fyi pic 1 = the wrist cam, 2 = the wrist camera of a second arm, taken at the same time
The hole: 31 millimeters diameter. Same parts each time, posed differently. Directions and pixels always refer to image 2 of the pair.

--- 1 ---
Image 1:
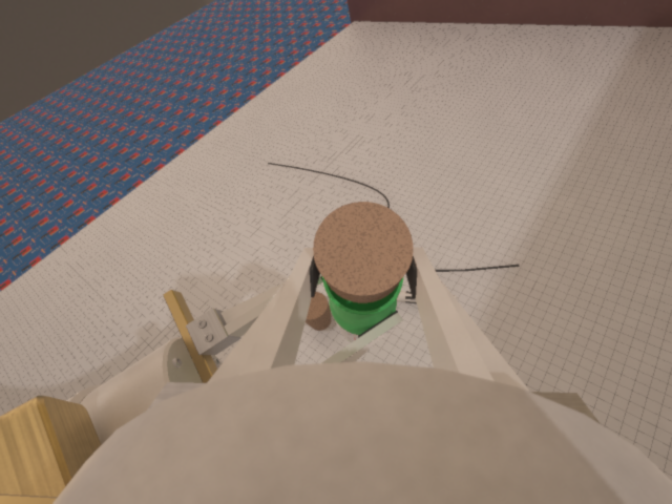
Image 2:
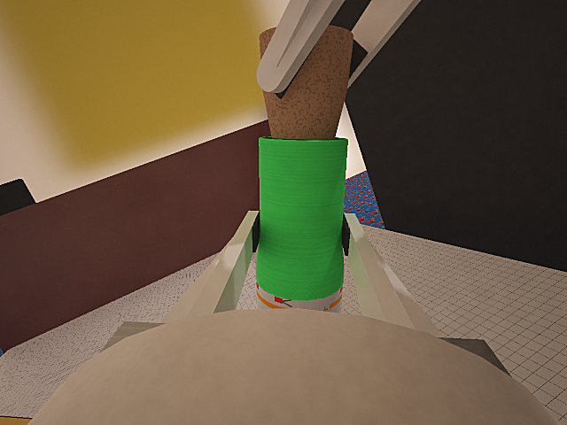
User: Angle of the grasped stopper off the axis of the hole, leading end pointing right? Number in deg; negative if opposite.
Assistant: 0

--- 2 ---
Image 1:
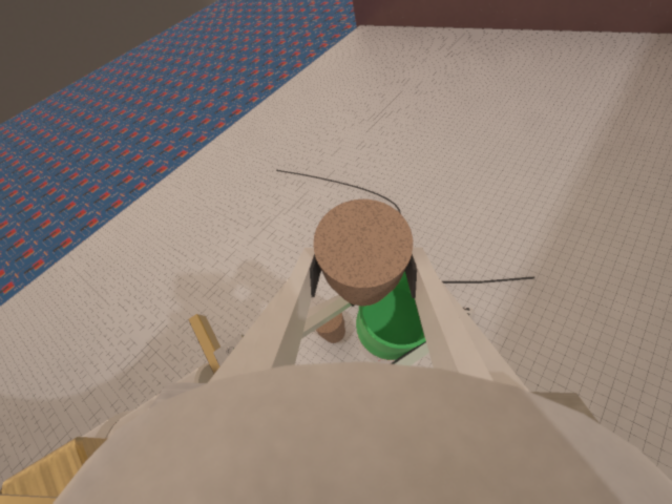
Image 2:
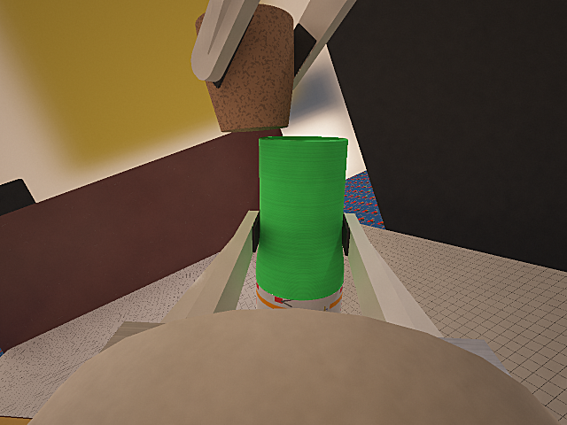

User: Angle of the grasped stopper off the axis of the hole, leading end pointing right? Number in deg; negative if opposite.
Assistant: 5

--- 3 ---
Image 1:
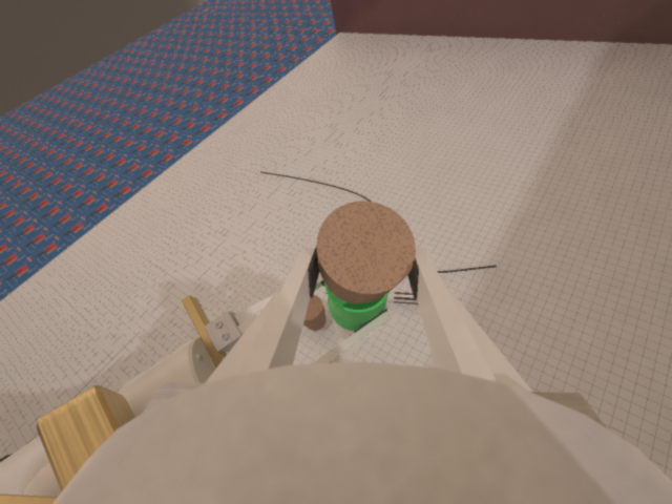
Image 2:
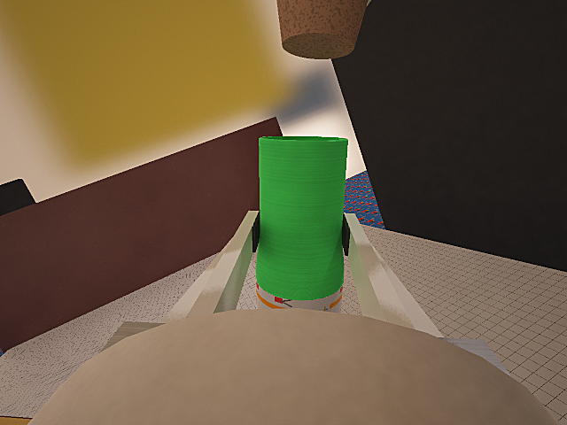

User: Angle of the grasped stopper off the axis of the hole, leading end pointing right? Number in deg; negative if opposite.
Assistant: -3
